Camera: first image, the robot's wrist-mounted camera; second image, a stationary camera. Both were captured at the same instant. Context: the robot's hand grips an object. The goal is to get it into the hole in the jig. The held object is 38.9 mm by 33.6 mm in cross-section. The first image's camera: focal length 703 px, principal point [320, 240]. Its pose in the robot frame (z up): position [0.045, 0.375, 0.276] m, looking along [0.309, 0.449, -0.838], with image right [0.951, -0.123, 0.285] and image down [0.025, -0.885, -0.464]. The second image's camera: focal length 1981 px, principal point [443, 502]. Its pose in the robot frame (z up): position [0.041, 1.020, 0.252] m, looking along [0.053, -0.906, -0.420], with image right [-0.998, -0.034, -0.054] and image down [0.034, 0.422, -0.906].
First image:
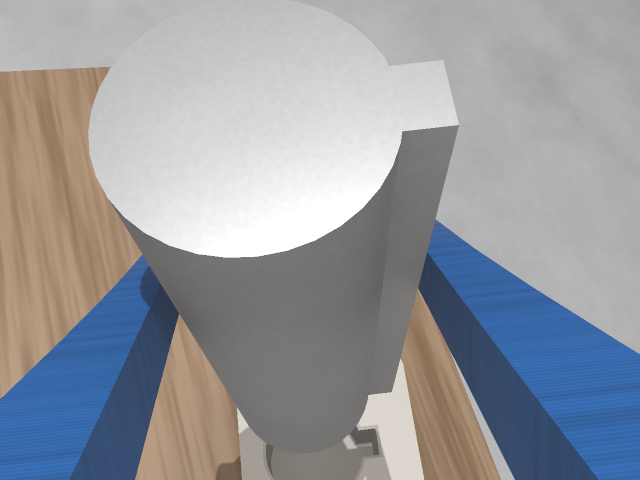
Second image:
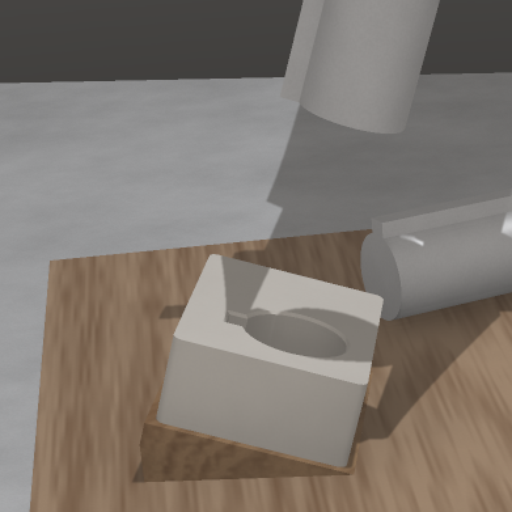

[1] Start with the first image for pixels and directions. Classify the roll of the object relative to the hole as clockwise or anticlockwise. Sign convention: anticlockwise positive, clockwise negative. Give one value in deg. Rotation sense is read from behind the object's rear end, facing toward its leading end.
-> -1
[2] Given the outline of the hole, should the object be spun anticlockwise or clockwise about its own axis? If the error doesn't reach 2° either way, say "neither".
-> neither
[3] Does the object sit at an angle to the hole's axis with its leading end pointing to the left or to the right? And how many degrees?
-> 1° right
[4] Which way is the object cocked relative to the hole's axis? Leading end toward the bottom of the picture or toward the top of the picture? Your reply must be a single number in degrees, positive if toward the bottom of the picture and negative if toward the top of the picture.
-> -1
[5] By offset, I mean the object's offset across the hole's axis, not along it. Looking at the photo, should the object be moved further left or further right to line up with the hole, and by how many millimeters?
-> Further right, 1 mm
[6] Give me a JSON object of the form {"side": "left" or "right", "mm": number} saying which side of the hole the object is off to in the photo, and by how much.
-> {"side": "left", "mm": 1}
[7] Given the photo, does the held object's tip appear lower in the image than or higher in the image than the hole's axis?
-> Higher
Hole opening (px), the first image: [314, 449]
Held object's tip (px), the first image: [303, 385]
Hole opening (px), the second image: [296, 333]
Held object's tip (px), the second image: [351, 113]
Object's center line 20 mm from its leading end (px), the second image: [368, 50]
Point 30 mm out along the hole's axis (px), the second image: [316, 247]
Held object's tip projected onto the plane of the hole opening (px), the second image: [298, 336]
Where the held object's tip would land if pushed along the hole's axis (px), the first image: [310, 442]
